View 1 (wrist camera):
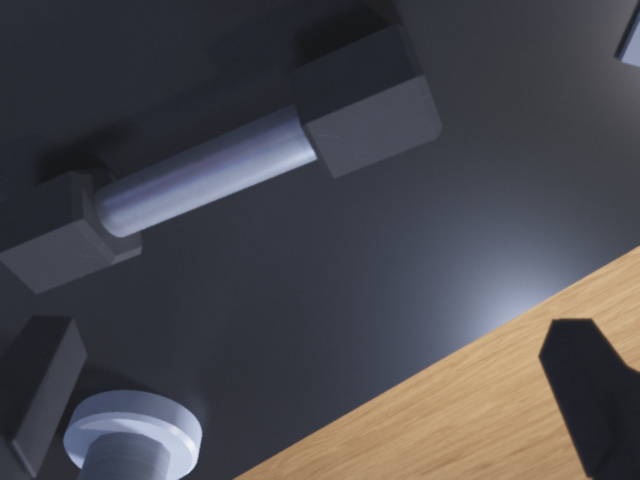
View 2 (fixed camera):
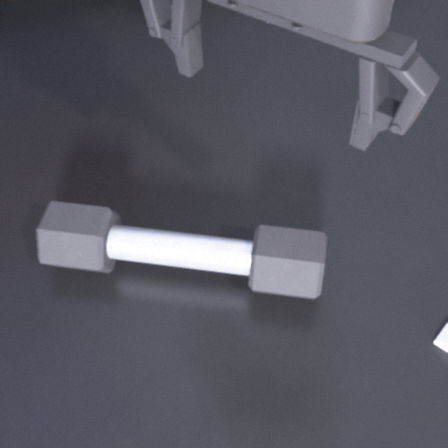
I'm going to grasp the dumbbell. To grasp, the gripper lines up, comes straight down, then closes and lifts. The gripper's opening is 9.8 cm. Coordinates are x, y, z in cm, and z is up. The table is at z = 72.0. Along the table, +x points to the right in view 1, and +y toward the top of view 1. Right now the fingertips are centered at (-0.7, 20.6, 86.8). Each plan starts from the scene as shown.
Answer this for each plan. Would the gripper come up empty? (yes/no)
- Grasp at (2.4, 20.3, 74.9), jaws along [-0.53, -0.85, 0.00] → yes
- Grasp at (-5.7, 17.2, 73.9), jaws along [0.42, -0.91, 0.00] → no
